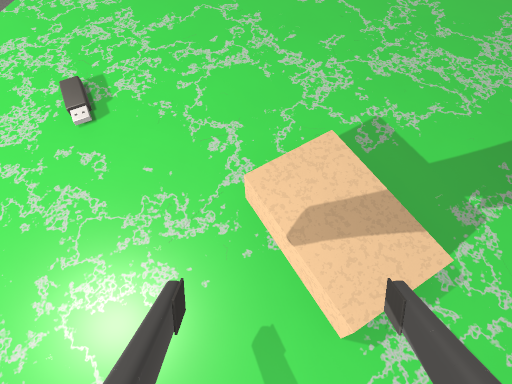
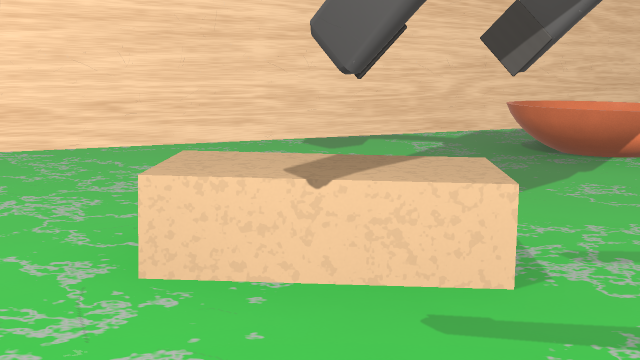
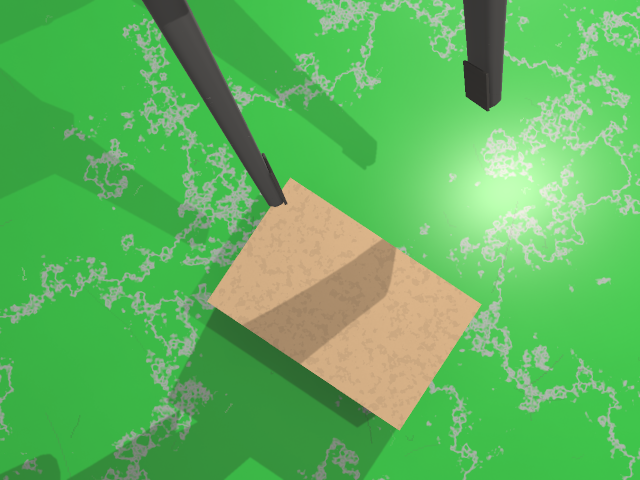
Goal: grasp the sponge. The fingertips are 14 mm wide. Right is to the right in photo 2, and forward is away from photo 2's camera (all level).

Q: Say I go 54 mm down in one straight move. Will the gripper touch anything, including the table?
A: Yes.
